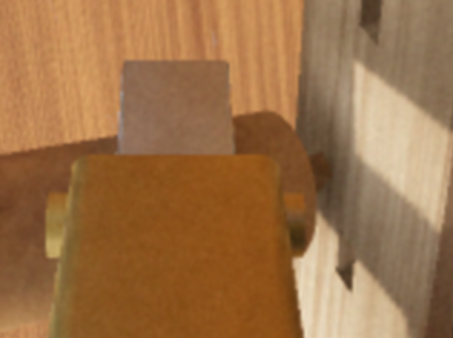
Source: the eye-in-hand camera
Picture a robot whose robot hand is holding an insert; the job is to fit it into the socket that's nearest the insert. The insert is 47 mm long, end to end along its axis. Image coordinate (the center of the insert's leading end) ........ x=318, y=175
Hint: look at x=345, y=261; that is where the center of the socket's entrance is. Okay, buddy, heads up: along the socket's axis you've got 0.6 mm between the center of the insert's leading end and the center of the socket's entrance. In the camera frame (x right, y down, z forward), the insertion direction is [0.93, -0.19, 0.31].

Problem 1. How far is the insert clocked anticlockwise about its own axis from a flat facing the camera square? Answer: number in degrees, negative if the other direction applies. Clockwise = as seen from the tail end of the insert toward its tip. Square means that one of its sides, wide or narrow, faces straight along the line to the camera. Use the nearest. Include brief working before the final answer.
Across its tip, its midline runs from x=313, y=164 to x=323, y=187
Square to the camera, that would run from x=315, y=162 to x=321, y=188
So it's rolled about 20° anticlockwise
Answer: +20
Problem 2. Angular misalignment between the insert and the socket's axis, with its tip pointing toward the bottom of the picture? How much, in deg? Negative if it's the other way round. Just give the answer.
+3
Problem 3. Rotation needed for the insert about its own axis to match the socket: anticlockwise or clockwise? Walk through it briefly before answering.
Across its tip, its midline runs from x=313, y=164 to x=323, y=187
Matched to the socket, that would run from x=311, y=167 to x=325, y=184
So it's rolled about 26° clockwise
Answer: anticlockwise
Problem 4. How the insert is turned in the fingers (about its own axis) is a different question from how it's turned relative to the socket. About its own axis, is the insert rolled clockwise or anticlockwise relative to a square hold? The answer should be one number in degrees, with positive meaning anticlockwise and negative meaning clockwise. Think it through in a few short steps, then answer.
Across its tip, its midline runs from x=313, y=164 to x=323, y=187
Square in the fingers, that would run from x=311, y=167 to x=325, y=184
So it's rolled about 26° clockwise
Answer: -26
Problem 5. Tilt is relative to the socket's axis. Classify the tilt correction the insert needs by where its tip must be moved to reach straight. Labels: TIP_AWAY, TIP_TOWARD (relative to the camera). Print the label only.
TIP_TOWARD
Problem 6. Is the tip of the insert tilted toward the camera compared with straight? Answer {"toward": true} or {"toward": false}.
{"toward": false}
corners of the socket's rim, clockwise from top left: x=339, y=227, x=356, y=250, x=351, y=295, x=335, y=271
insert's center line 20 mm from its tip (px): x=158, y=208
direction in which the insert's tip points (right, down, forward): [0.90, -0.10, 0.42]
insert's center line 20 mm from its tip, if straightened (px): x=152, y=221
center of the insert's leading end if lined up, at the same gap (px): x=340, y=262
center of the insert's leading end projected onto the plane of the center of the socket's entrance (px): x=323, y=174
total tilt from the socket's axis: 9°
